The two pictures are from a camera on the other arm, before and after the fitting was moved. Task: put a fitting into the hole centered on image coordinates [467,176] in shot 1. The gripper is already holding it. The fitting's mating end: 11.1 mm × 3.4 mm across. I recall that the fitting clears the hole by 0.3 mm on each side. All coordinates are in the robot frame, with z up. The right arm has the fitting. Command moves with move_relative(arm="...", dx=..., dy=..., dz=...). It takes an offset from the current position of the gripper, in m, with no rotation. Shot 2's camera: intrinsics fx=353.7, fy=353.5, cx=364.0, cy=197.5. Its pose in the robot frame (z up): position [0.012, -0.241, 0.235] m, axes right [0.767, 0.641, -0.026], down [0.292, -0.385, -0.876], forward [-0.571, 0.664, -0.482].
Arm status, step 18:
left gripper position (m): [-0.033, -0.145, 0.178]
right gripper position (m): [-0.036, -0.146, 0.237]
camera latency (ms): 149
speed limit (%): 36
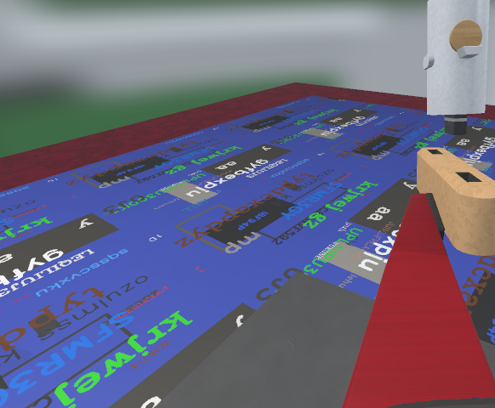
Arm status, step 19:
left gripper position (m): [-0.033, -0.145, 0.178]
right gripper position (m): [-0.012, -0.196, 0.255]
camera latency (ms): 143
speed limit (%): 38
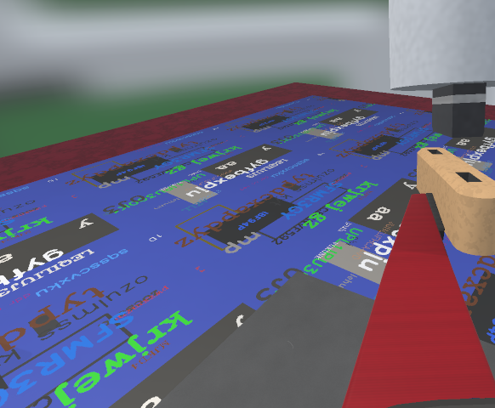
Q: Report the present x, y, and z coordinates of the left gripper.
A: [-0.033, -0.145, 0.178]
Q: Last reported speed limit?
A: 38%
